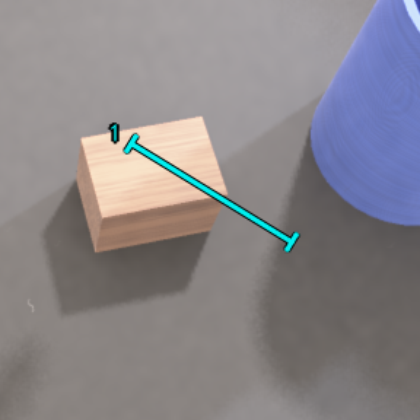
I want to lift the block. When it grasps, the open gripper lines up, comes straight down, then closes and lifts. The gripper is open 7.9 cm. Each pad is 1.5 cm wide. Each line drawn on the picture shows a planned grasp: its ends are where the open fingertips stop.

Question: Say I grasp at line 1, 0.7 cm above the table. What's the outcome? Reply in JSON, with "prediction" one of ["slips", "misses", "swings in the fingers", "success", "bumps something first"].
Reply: {"prediction": "slips"}
